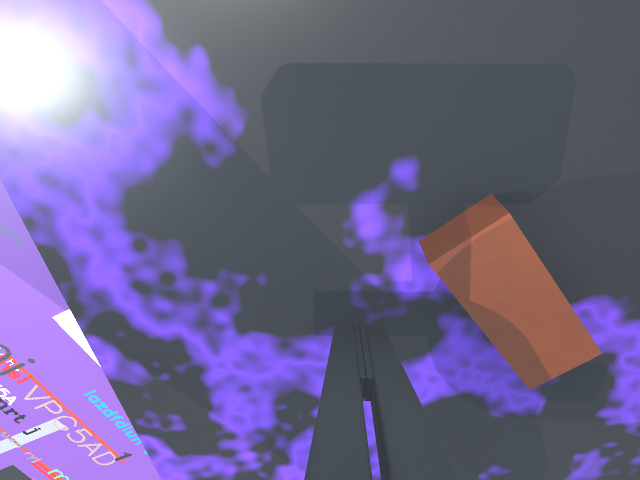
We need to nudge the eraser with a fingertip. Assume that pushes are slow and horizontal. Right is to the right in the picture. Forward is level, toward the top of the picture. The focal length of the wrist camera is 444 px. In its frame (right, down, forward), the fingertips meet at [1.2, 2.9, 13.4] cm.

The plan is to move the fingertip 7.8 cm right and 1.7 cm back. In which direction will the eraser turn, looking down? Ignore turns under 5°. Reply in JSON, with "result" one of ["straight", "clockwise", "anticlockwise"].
{"result": "anticlockwise"}
